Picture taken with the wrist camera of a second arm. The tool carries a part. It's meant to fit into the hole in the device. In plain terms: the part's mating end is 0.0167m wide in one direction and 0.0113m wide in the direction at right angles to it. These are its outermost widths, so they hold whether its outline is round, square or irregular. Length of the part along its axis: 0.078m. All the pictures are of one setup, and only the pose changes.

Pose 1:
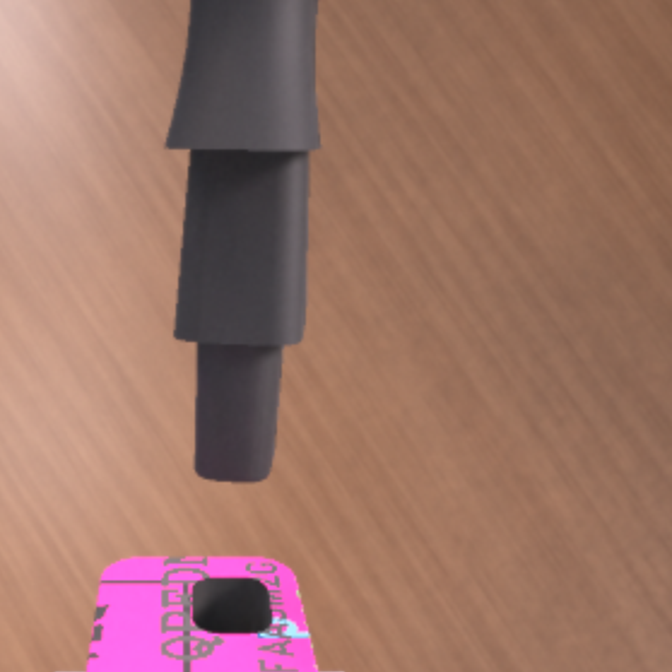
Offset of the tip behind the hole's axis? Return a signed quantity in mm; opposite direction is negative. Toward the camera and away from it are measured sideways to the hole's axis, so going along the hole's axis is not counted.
3
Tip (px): (235, 463)
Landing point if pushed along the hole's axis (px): (228, 594)
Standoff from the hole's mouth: 23 mm

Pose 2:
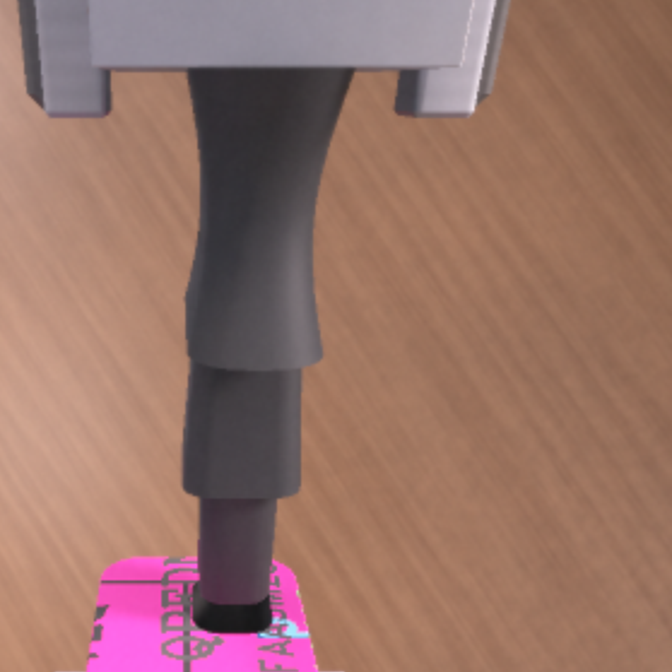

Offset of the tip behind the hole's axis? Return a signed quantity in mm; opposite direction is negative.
0
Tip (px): (232, 579)
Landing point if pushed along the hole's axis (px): (231, 603)
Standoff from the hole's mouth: 5 mm

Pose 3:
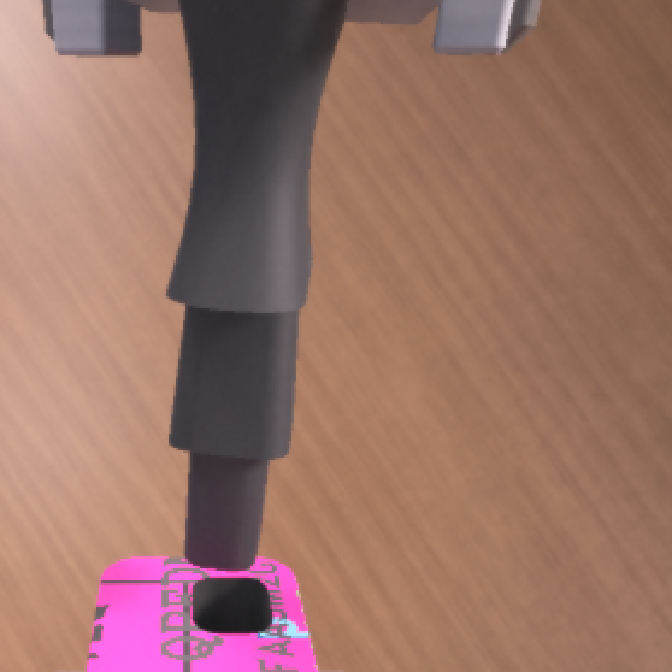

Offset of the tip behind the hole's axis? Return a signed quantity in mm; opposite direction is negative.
1
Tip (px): (222, 547)
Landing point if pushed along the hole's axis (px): (220, 601)
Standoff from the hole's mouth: 10 mm

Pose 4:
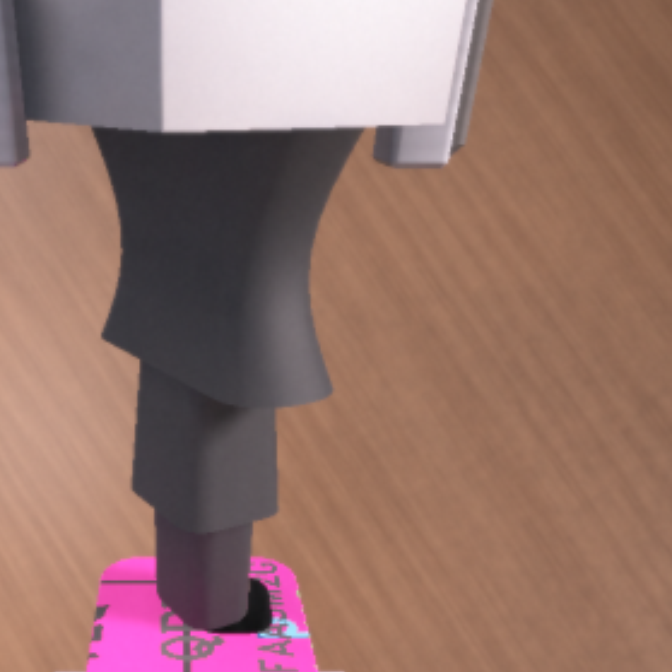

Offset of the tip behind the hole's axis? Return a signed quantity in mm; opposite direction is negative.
-1
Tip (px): (200, 603)
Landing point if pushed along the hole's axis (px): (200, 604)
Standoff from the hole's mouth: 0 mm

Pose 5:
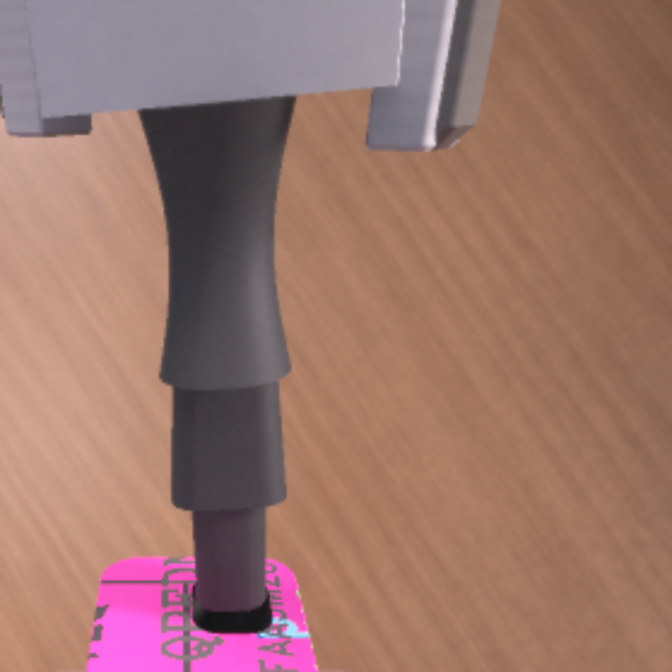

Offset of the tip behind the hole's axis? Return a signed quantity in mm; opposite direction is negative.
2
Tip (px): (231, 586)
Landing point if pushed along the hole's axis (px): (230, 598)
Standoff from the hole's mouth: 2 mm
